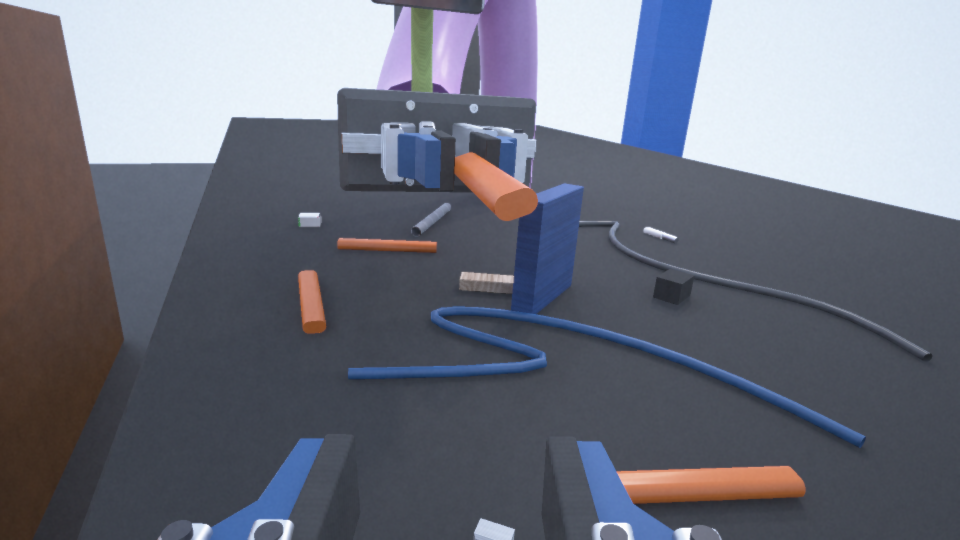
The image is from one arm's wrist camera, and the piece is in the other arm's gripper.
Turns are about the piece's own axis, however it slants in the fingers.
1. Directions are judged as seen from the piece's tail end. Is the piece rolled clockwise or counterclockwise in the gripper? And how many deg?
20° clockwise
